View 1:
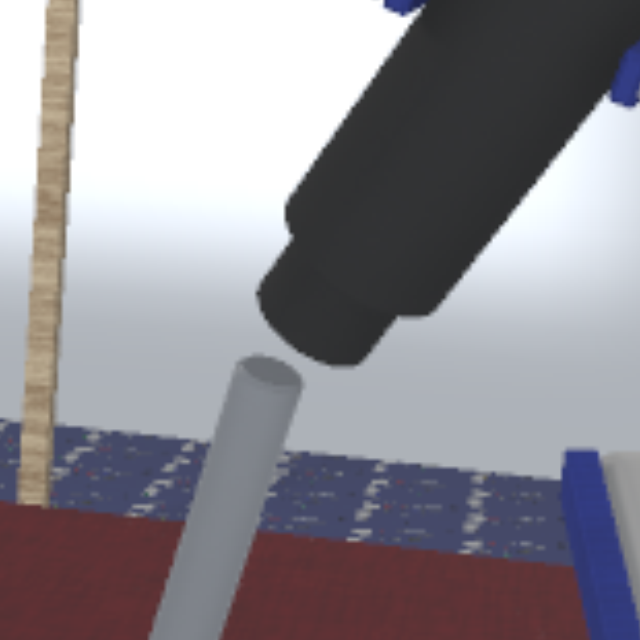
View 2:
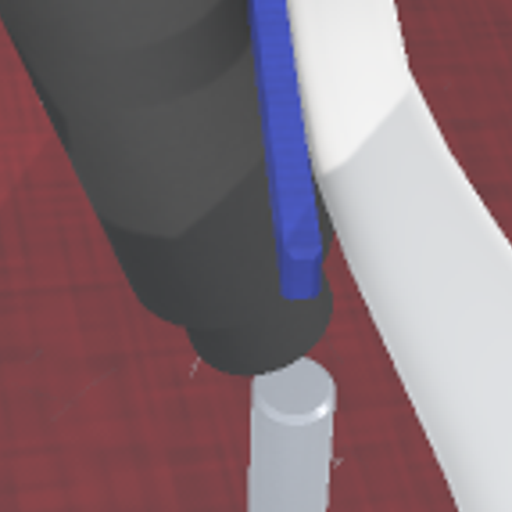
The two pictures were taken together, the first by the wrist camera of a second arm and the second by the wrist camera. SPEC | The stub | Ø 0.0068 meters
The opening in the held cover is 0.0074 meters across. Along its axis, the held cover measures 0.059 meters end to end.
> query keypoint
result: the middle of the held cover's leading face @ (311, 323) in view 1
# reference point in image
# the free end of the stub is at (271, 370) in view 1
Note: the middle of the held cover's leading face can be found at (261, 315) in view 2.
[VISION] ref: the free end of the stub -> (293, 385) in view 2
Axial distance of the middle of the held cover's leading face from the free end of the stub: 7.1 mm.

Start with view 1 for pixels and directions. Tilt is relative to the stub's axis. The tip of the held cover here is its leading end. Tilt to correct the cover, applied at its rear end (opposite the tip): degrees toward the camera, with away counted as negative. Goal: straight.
-6°

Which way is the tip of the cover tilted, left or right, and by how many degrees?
Left, 16 degrees

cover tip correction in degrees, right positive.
16

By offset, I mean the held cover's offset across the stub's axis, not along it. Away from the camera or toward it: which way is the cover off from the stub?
toward

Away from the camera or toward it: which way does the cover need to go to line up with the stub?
away

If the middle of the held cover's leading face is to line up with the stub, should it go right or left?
left

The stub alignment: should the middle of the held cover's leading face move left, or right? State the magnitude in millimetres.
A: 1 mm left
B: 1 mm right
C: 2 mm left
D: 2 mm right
C
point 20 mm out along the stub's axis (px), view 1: (331, 183)
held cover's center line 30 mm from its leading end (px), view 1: (494, 76)
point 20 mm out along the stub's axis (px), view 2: (302, 219)
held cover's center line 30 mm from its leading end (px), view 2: (146, 47)
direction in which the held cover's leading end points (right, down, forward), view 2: [0.31, 0.77, 0.56]
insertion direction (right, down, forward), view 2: [0.02, 0.79, 0.61]
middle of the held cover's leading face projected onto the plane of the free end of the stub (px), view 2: (259, 370)
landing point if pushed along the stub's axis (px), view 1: (289, 387)

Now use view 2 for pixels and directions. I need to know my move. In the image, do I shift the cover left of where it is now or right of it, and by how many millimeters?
Right of it, 3 mm
